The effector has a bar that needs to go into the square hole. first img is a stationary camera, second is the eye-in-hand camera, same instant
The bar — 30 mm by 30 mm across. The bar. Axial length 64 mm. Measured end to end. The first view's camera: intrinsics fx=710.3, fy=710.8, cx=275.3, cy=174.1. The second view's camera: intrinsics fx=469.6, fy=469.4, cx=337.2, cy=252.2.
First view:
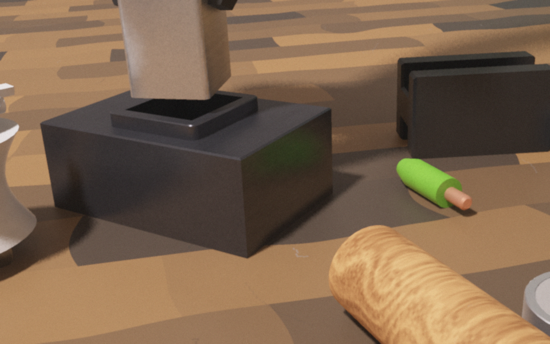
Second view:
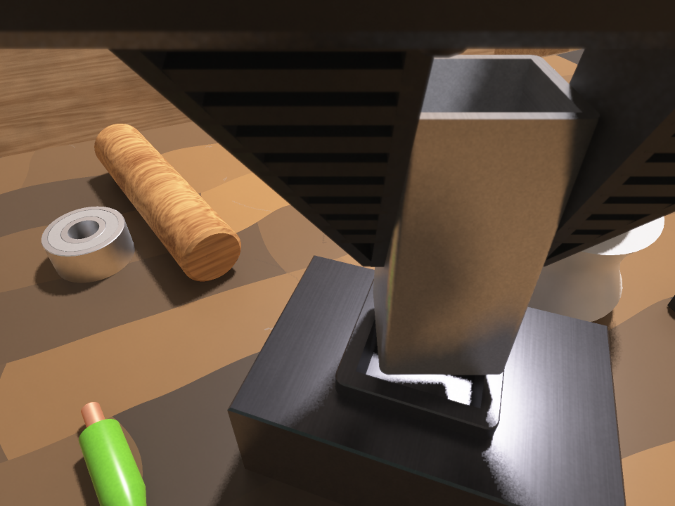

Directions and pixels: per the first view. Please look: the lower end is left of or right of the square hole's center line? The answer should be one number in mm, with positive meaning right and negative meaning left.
-0.1

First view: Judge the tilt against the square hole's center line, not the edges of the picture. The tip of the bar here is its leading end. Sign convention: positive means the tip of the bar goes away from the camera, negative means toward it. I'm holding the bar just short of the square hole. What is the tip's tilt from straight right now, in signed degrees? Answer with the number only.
3

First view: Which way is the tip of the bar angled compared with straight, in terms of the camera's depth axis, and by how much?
Away from the camera, 3°

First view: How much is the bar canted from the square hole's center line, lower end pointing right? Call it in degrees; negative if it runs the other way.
1

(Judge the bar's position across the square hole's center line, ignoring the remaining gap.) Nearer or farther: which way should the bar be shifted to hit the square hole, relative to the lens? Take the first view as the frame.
Nearer

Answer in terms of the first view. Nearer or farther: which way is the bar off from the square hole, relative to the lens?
Farther

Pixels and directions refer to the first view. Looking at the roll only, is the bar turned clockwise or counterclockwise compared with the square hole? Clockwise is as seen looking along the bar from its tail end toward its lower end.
counterclockwise

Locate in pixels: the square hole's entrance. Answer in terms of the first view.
(184, 103)

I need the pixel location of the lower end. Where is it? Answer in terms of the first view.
(182, 85)

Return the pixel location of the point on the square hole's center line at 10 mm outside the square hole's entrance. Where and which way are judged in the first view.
(182, 77)

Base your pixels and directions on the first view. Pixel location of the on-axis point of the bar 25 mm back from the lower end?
(175, 18)

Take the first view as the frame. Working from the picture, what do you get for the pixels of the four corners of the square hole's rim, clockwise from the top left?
(124, 109), (178, 88), (243, 97), (191, 120)

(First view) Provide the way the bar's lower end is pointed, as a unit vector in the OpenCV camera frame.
[0.05, 0.91, 0.42]

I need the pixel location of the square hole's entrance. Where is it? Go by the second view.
(428, 340)

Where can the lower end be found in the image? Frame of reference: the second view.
(433, 326)

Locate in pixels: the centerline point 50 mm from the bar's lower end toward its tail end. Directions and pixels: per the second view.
(467, 155)

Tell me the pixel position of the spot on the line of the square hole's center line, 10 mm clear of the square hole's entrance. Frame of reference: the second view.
(433, 316)

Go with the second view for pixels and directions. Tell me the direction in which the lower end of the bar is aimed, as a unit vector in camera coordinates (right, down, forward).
[0.00, 0.76, 0.64]

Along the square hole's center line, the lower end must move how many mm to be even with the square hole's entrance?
6.6 mm

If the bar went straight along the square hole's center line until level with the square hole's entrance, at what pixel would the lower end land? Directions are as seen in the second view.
(429, 342)

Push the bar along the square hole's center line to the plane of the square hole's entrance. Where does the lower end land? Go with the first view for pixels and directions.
(184, 103)
